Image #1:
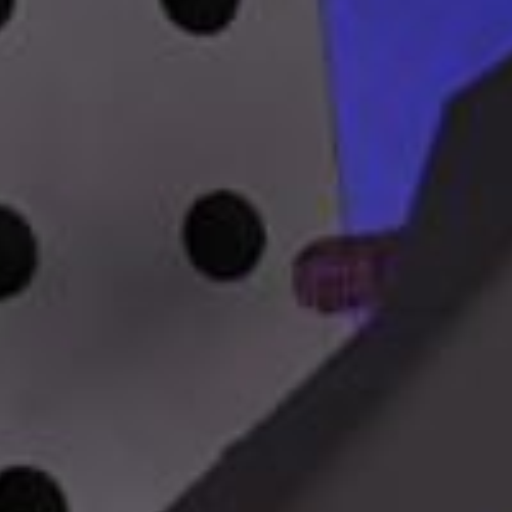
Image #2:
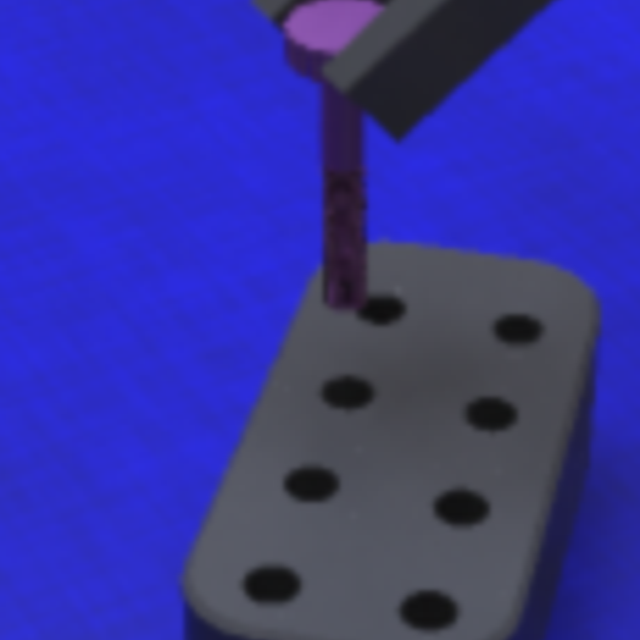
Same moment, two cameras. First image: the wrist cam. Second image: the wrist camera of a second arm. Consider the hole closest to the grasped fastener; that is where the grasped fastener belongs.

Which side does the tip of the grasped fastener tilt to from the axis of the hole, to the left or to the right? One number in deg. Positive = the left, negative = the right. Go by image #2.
-0.6
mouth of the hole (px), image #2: (347, 392)
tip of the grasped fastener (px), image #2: (344, 300)
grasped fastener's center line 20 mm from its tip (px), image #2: (343, 178)
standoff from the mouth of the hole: 12.5 mm
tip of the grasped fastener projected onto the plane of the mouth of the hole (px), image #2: (344, 373)
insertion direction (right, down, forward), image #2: [0.00, 0.80, 0.60]

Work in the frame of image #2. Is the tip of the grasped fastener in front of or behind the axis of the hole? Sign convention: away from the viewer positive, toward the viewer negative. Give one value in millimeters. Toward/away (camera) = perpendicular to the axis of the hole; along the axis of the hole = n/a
4.4

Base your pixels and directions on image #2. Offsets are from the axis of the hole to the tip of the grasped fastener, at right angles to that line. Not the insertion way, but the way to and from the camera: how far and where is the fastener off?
4.4 mm too far from the camera
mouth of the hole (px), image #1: (224, 236)
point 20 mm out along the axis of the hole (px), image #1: (350, 216)

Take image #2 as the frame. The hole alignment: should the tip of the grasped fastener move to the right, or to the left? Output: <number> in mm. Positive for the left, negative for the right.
-0.4
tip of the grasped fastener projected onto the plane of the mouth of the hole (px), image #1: (246, 286)

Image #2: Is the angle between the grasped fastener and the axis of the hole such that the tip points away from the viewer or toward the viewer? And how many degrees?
0.4° away
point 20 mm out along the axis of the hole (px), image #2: (348, 274)
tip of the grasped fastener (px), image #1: (323, 278)
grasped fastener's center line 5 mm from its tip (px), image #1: (357, 273)

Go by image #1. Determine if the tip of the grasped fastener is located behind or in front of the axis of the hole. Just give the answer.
behind

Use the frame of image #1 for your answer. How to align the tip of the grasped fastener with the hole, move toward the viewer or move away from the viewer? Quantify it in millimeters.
1.3 mm toward
